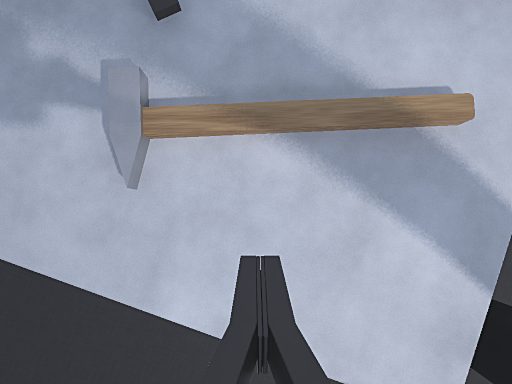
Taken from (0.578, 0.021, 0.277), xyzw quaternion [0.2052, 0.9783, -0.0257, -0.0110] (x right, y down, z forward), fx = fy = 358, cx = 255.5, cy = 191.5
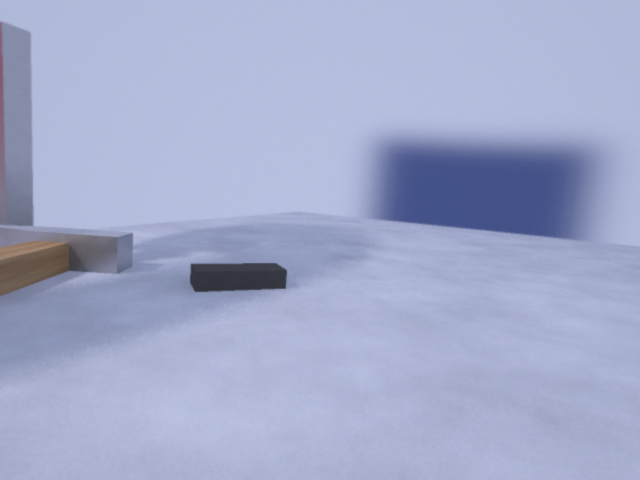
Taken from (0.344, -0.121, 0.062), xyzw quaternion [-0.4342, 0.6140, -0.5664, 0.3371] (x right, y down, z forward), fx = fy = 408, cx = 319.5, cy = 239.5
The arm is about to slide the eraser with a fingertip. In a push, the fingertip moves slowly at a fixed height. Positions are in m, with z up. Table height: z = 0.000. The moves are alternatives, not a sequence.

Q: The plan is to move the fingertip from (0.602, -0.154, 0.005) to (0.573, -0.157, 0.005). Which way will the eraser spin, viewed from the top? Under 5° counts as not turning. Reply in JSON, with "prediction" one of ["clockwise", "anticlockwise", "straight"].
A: {"prediction": "anticlockwise"}

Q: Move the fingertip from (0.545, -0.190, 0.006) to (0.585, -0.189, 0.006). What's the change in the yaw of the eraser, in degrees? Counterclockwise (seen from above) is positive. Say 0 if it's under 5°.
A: 50

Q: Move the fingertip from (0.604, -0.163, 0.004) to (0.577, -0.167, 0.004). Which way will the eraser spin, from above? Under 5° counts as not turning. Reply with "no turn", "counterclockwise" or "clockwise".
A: counterclockwise

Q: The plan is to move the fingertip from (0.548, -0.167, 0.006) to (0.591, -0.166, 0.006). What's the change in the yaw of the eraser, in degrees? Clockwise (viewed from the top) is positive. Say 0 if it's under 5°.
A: 57

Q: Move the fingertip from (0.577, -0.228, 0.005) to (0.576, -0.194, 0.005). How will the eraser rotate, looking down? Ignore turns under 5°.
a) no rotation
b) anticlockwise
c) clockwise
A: a

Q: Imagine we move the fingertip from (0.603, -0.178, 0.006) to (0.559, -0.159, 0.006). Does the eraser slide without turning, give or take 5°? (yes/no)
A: no
